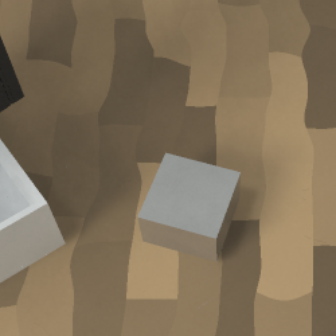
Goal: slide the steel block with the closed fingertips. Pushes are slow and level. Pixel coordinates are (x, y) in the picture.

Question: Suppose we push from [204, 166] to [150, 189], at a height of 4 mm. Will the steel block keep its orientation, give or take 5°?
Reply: No.
